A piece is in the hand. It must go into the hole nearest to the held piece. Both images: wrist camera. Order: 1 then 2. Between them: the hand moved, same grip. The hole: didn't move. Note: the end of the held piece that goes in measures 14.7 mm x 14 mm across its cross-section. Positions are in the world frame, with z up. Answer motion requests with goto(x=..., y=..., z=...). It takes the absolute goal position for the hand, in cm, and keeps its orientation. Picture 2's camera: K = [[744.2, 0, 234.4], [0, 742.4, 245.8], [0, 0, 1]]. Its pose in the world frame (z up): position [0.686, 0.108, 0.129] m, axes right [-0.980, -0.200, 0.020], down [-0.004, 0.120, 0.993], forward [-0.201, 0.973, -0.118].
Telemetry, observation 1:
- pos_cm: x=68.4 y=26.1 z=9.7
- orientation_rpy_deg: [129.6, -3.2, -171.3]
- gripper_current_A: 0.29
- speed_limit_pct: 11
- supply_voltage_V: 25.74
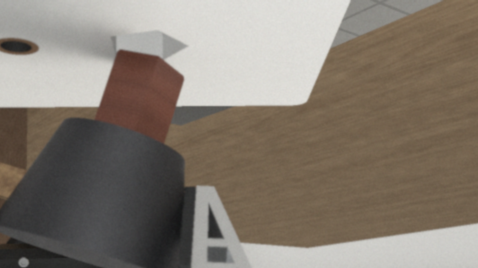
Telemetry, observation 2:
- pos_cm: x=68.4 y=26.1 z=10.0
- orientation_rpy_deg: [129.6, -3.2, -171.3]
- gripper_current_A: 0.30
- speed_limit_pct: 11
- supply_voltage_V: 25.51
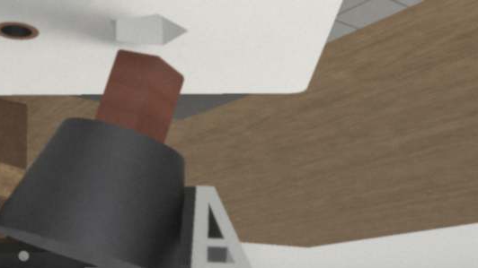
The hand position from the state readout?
x=68.4 y=26.1 z=10.0
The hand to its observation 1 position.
goto(x=68.4, y=26.1, z=9.7)
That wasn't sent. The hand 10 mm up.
goto(x=68.4, y=26.1, z=11.0)
